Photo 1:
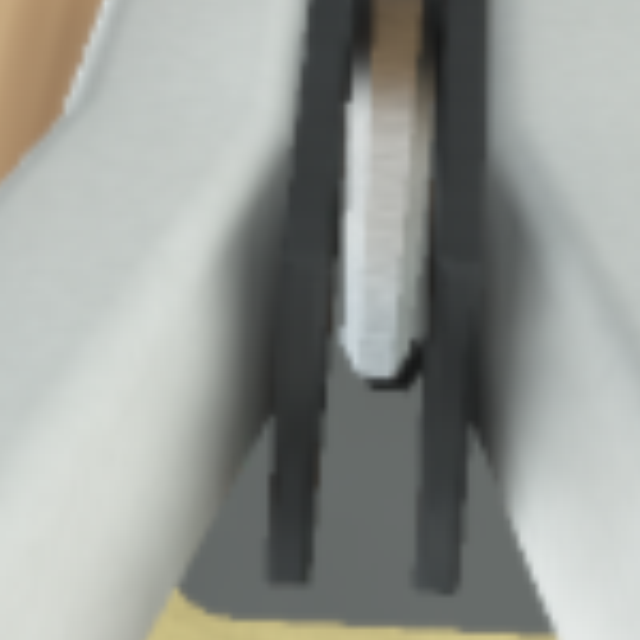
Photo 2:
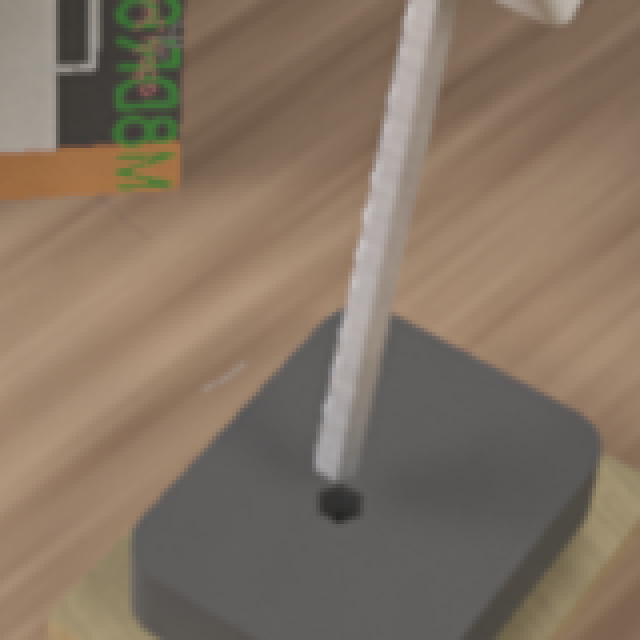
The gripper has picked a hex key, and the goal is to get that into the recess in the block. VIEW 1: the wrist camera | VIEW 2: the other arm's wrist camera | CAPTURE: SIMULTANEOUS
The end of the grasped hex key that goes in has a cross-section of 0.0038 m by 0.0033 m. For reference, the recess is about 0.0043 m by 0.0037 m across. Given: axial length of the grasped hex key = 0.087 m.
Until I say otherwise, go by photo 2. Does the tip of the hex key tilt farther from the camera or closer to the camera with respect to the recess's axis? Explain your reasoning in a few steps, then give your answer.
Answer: If it were straight, the hex key would be seen about 39° from end-on
It's seen about 49° from end-on
Its rear end leans 49 - 39 = 10° farther from the camera, so its tip points closer to the camera
Answer: Closer
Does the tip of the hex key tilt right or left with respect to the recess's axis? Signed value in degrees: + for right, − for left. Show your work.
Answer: Tip at (335, 466)
30 mm back along its center line: (397, 173)
If it were straight, that would be at (360, 213)
The difference has a component of 32.6 px right
At about 13.31 px/mm, that's 32.6 / 13.31 = 2.4 mm
Its rear end leans asin(2.4 / 30) = 5° that way, so its tip points left
Answer: -5
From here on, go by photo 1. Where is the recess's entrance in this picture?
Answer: (392, 358)
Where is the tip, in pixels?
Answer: (376, 348)
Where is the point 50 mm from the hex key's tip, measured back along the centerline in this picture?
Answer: (393, 73)
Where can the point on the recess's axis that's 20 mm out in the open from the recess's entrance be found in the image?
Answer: (399, 339)
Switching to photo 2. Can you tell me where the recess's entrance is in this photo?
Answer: (340, 503)
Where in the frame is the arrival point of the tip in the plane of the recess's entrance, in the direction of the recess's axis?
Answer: (332, 496)
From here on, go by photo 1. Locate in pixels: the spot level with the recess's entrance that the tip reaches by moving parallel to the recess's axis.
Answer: (375, 352)
